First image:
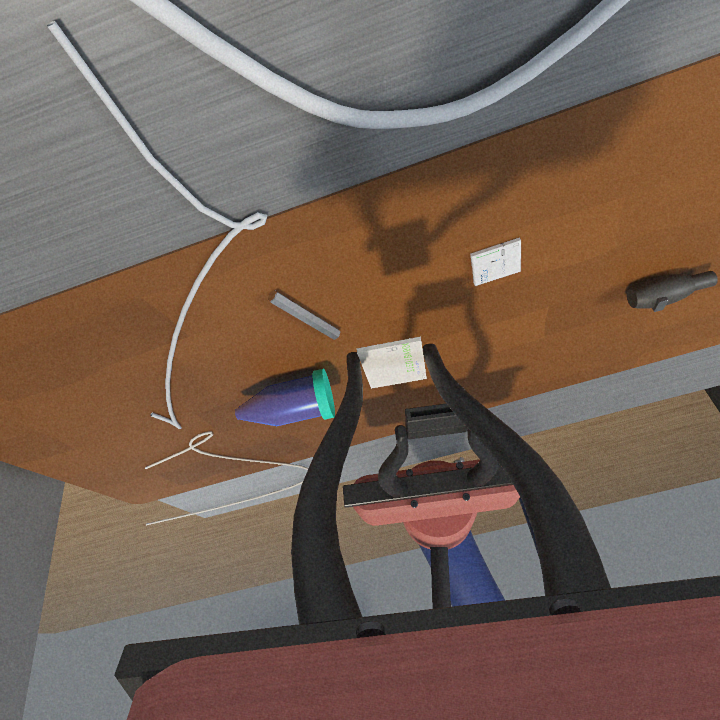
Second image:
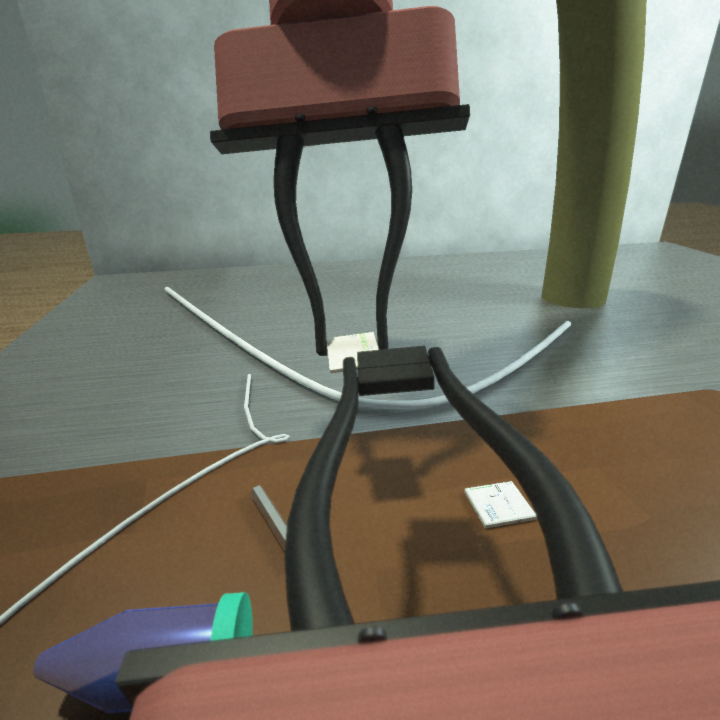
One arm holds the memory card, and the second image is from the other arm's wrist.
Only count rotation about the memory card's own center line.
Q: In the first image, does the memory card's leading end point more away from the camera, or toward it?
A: away
